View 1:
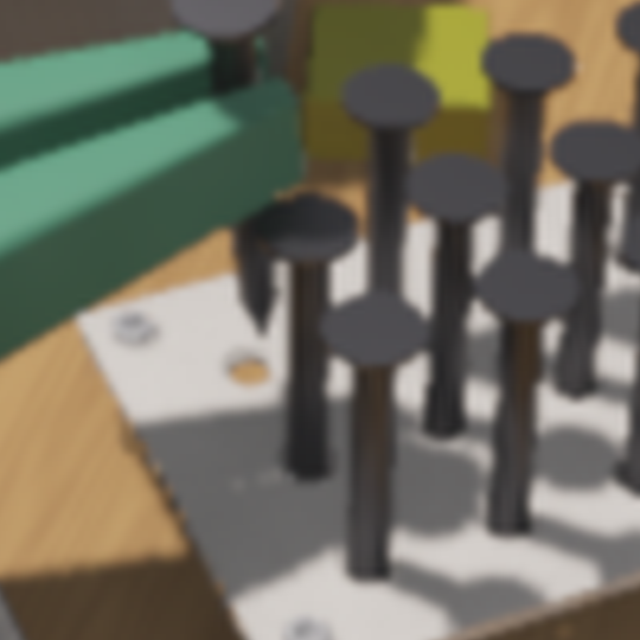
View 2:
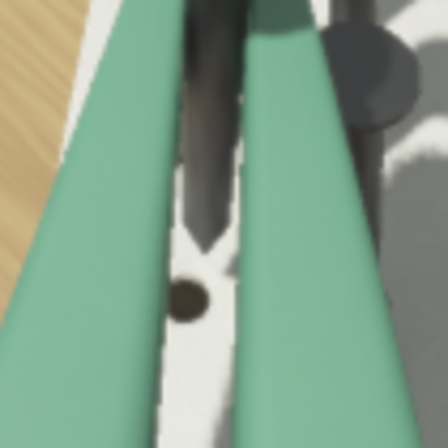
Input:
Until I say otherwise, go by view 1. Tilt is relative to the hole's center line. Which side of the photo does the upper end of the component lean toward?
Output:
The left.
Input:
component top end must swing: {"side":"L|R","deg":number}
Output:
{"side":"R","deg":4}
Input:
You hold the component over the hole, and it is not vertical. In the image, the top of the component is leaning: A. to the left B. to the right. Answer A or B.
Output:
A
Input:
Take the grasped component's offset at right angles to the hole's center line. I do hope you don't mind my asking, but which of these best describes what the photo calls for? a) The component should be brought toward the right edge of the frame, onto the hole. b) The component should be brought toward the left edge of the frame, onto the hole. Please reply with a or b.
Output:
b
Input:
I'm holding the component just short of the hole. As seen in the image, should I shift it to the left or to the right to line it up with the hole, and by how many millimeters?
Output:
To the left, 1.6 mm
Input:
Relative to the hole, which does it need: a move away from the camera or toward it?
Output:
away
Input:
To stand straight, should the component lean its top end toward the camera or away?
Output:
away
